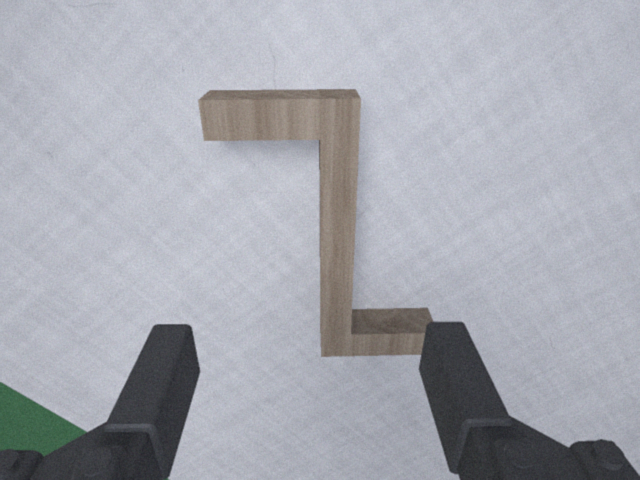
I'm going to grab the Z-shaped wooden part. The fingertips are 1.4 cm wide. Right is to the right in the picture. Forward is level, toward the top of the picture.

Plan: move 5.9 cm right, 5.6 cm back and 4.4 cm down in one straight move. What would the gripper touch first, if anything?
Nothing

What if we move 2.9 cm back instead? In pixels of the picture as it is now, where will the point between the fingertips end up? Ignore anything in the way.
(311, 423)

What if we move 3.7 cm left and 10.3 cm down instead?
(229, 189)
